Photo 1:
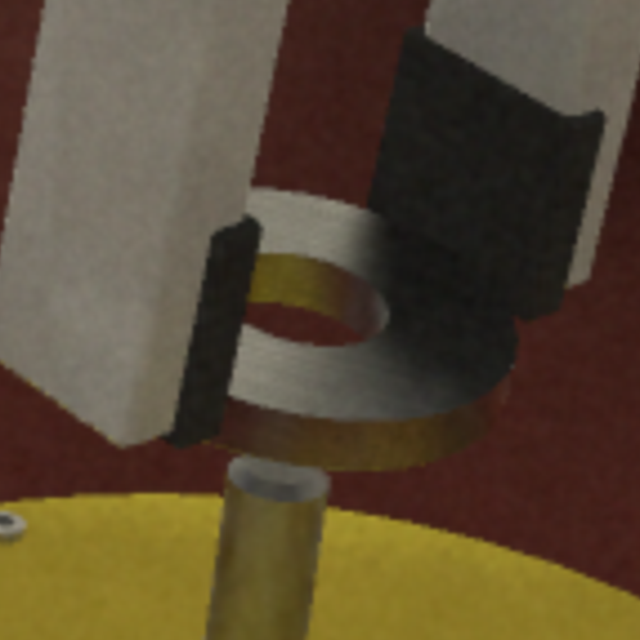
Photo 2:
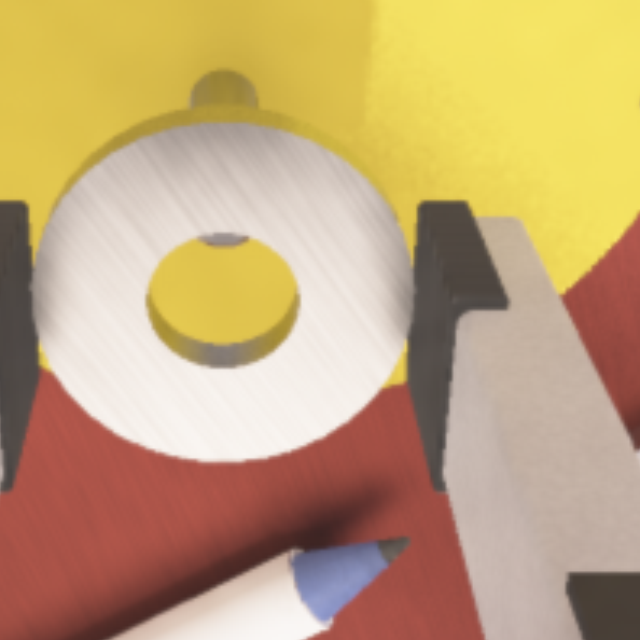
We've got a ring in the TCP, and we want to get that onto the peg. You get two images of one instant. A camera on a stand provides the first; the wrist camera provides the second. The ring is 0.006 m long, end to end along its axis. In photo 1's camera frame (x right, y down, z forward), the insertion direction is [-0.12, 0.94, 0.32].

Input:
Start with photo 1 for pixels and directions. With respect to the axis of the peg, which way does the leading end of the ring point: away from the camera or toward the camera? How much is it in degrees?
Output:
away, 4°
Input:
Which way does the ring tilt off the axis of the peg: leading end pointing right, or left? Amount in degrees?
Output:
left, 4°
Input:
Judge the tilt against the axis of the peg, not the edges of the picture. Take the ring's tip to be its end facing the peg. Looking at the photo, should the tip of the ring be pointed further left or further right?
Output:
It should be pointed further right.
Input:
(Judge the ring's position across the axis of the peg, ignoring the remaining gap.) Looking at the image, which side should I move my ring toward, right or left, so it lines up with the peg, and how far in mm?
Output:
Right, 0.8 mm
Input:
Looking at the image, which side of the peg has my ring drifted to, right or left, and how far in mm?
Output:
Left, 0.8 mm
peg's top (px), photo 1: (280, 464)
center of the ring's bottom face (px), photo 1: (289, 348)
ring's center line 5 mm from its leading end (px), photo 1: (298, 309)
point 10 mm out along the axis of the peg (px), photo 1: (291, 383)
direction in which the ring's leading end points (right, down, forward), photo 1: [-0.18, 0.91, 0.38]
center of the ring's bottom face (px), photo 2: (222, 279)
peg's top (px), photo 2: (223, 218)
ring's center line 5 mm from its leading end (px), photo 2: (223, 297)
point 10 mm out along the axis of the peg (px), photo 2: (223, 257)
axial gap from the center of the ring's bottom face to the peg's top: 13.7 mm
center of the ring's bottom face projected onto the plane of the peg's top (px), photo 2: (223, 225)
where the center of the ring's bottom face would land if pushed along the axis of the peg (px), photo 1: (273, 460)
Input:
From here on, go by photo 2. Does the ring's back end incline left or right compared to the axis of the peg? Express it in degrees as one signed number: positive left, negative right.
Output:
0
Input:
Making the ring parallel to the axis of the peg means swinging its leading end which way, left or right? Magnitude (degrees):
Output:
0°
